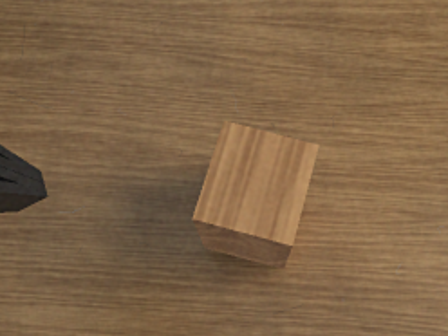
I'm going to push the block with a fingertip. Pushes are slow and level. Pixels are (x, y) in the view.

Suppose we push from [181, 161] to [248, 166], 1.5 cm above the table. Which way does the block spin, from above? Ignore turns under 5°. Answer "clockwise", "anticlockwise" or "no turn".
clockwise

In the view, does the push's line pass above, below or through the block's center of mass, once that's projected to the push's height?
Above it

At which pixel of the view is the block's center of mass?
[256, 201]

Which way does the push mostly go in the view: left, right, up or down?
right
